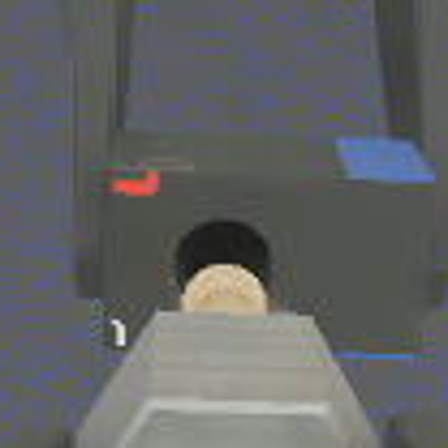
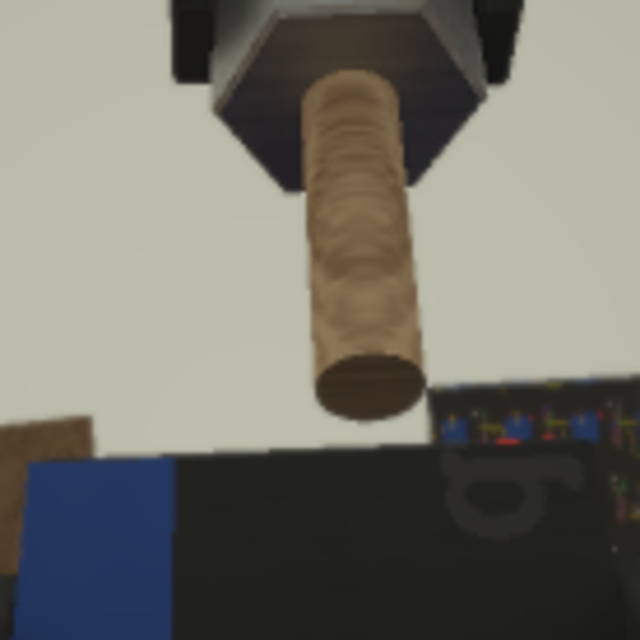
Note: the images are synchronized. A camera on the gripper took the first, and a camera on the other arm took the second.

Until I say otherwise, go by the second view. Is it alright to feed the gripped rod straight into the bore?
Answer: Yes. It's lined up and straight, so push it straight in.
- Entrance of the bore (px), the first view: (223, 267)
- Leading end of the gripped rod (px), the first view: (224, 303)
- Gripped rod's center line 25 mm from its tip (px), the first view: (228, 421)
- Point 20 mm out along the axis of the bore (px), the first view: (225, 343)
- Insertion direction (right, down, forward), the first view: [-0.01, -0.36, 0.93]
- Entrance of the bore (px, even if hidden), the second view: (380, 521)
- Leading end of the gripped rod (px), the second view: (370, 388)
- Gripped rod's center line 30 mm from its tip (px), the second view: (347, 74)
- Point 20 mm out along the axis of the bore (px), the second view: (361, 273)
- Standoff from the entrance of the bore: 10.1 mm
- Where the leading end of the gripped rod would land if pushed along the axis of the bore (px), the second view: (380, 521)
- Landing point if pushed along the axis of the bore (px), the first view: (223, 267)
